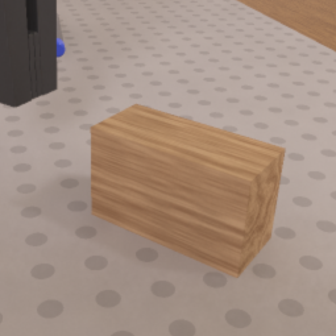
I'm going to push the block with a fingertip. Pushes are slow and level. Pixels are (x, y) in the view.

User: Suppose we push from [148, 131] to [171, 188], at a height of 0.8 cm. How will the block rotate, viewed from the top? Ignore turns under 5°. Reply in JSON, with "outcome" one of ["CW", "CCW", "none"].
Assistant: {"outcome": "CCW"}
